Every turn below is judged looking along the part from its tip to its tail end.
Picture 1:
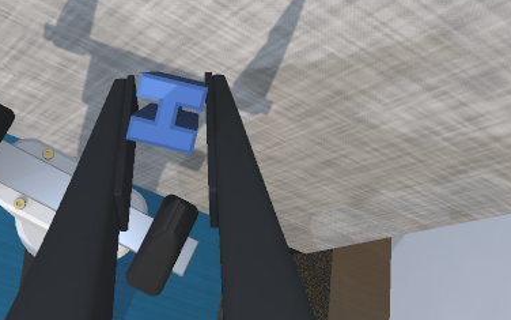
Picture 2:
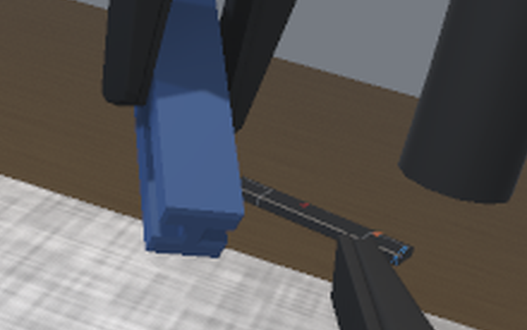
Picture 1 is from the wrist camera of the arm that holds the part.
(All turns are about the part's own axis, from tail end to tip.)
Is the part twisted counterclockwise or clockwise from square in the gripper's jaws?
counterclockwise
